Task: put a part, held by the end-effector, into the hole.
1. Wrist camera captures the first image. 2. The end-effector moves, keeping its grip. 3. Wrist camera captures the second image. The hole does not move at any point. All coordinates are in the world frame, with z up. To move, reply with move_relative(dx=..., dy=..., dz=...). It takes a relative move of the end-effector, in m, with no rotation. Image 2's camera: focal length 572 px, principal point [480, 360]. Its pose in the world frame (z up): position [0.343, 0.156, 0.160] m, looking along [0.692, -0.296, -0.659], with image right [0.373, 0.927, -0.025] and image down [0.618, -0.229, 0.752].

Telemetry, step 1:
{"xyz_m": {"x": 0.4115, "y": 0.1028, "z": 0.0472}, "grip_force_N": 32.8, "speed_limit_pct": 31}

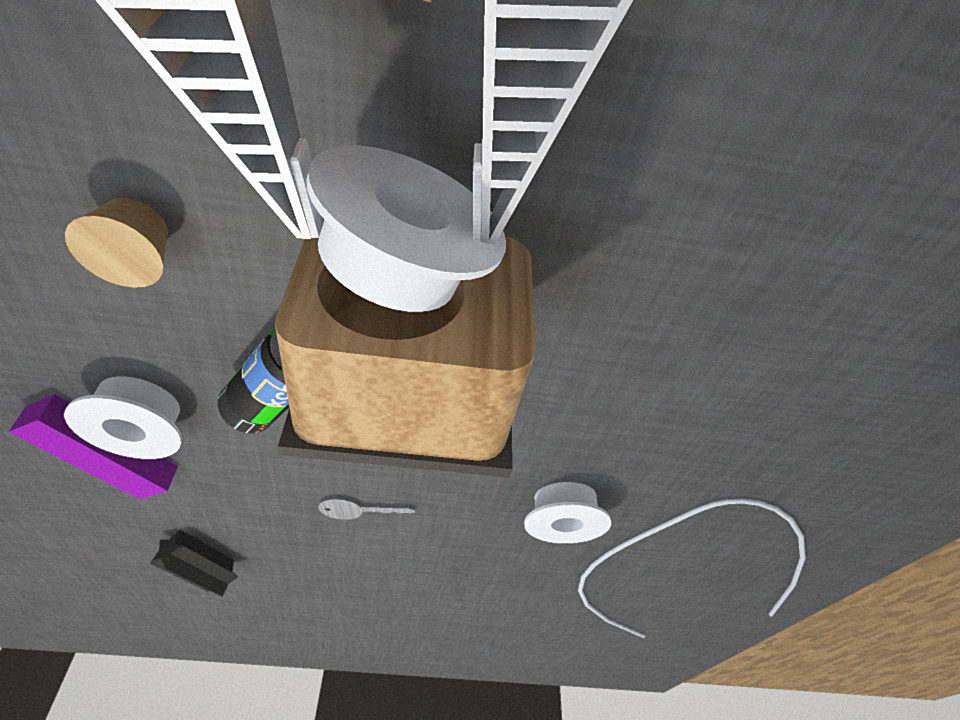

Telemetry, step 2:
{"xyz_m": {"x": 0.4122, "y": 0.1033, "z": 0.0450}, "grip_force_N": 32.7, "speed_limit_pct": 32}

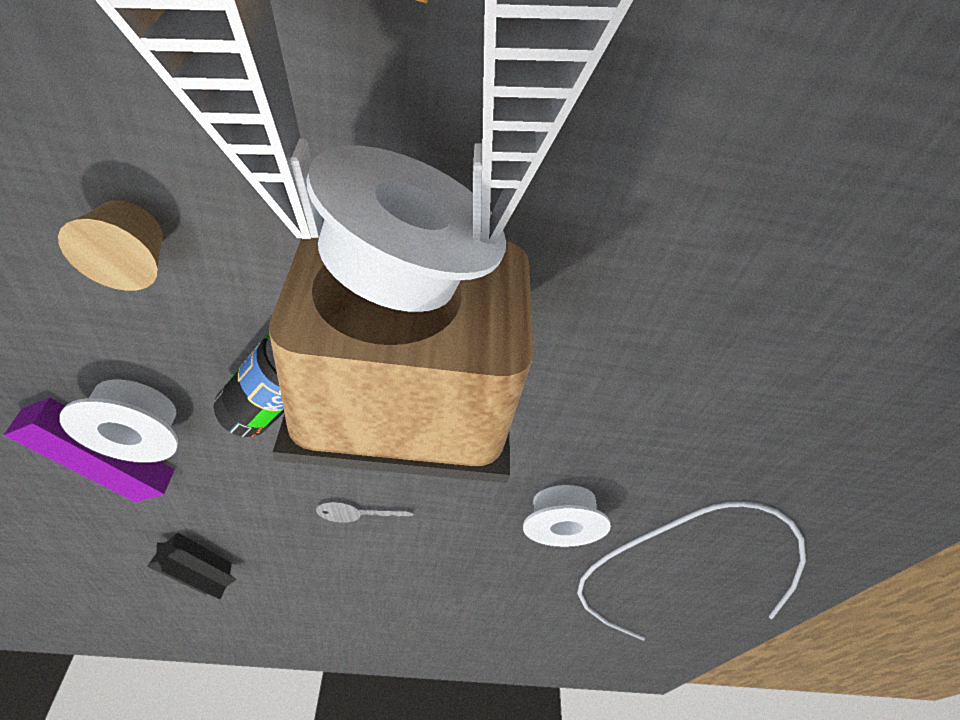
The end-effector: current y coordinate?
0.1033 m
